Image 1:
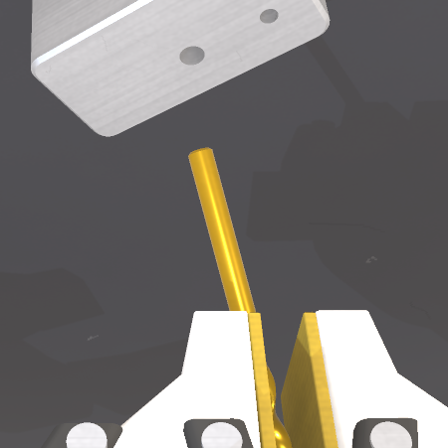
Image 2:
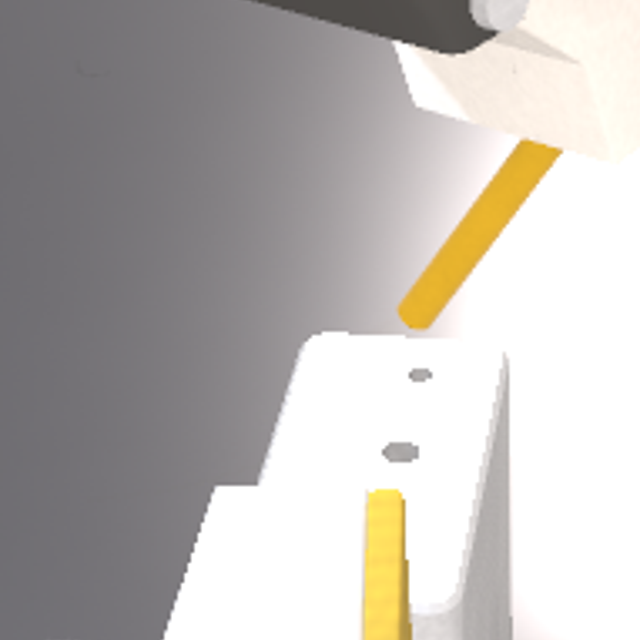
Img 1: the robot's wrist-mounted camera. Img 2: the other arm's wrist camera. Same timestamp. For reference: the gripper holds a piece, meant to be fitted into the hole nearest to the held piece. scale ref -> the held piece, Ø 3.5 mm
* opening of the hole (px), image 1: (192, 55)
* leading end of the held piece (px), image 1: (199, 150)
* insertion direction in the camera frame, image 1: [-0.04, -0.85, 0.52]
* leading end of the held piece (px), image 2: (412, 318)
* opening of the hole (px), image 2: (401, 452)
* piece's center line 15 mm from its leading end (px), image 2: (495, 207)
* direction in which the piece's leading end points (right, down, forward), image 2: [-0.49, 0.60, 0.63]
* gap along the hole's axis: 16.2 mm
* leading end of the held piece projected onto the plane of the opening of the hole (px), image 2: (418, 462)
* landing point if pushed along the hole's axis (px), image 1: (190, 67)
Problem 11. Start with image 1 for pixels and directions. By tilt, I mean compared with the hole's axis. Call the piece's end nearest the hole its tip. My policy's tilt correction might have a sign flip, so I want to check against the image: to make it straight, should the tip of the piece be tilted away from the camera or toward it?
The tip should be tilted away from the camera.
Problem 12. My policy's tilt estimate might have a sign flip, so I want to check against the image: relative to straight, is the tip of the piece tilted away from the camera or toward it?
The tip is tilted toward the camera.
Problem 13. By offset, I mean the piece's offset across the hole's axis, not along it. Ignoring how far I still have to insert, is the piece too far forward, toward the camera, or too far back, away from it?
It's too far back.
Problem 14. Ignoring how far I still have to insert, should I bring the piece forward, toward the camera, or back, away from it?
I should bring it forward.
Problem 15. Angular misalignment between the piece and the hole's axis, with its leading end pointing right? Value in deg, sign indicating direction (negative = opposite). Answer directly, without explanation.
-9
